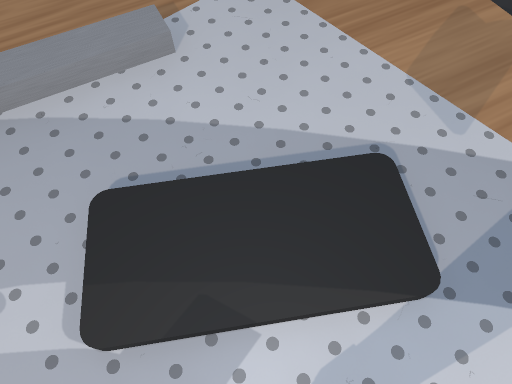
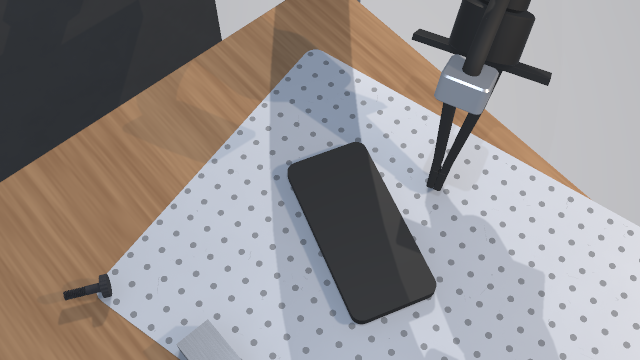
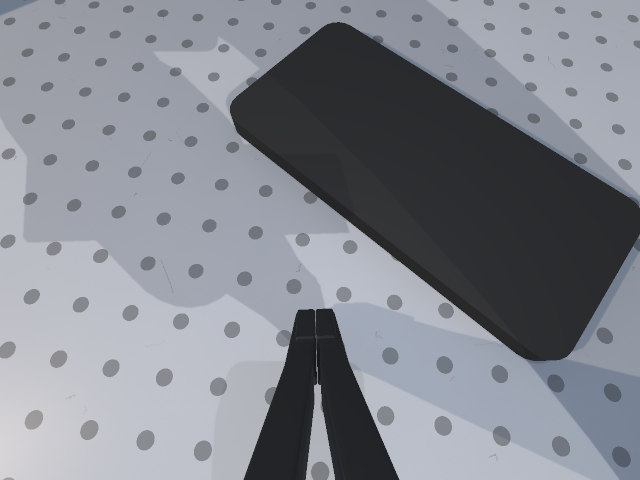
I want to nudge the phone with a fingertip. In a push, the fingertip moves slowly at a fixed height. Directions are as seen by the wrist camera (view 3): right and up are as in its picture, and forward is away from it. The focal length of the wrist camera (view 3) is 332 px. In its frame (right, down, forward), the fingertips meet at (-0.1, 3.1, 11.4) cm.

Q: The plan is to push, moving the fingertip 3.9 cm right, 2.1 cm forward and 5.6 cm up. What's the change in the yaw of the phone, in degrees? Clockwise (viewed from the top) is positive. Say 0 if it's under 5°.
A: 0

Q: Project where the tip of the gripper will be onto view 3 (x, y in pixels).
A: (411, 178)

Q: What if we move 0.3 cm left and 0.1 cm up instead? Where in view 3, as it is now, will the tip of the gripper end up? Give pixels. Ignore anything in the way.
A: (307, 327)

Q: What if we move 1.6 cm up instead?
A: (315, 284)
